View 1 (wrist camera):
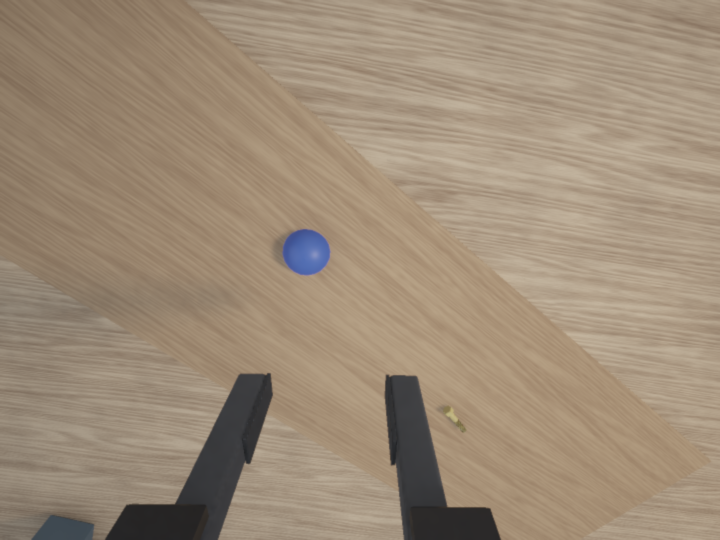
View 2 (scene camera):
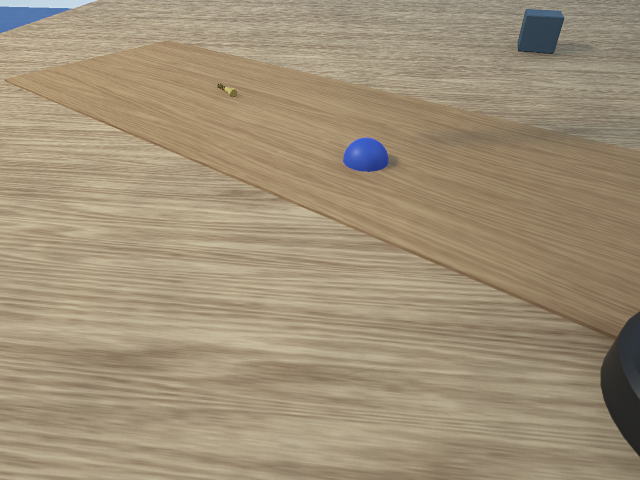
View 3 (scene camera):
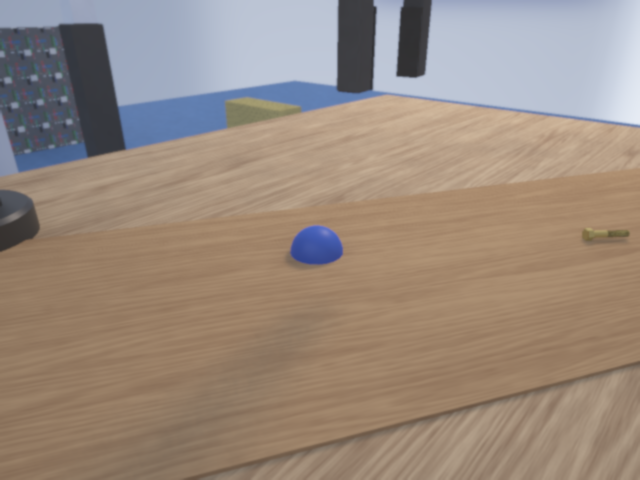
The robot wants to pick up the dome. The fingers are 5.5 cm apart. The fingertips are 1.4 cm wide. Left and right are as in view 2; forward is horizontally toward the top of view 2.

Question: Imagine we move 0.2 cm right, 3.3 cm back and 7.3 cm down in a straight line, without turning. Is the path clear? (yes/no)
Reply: yes
